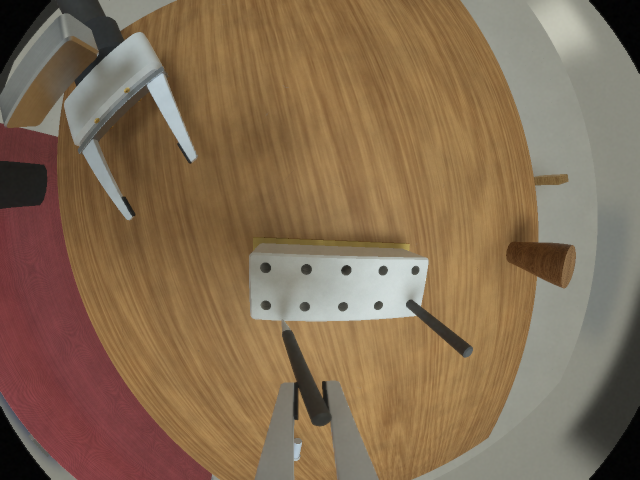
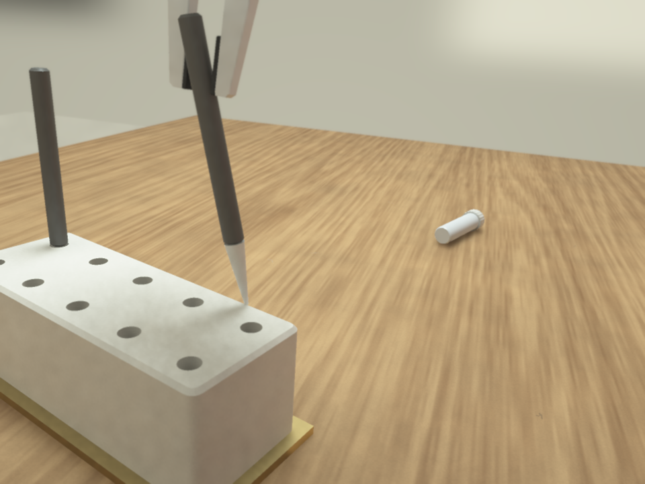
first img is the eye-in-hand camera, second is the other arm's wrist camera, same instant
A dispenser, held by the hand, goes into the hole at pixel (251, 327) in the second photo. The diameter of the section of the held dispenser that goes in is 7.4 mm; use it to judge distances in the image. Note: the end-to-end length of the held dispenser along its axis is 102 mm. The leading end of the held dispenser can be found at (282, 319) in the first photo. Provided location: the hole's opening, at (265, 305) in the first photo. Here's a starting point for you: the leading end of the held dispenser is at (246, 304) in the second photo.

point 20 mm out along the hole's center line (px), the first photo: (262, 317)
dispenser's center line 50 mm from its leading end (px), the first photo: (294, 353)
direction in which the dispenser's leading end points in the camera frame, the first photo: [-0.28, -0.04, 0.96]
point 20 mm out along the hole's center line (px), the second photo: (252, 275)
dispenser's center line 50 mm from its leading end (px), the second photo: (221, 175)
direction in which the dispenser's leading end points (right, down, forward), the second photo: [0.13, 0.93, 0.34]
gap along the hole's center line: 0.03 cm
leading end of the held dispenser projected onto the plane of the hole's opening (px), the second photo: (246, 305)
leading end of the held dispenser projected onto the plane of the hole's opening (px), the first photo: (282, 319)
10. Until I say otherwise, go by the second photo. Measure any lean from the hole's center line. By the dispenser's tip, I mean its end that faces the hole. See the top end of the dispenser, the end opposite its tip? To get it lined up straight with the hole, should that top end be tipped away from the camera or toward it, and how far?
Toward the camera, 2 degrees.
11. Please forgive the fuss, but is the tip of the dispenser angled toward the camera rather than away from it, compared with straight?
Yes
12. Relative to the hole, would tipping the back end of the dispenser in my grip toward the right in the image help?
Yes
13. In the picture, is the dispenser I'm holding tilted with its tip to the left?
No
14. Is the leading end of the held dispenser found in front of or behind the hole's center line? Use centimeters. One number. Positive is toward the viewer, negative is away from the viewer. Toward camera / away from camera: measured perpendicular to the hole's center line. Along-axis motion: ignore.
-1.68
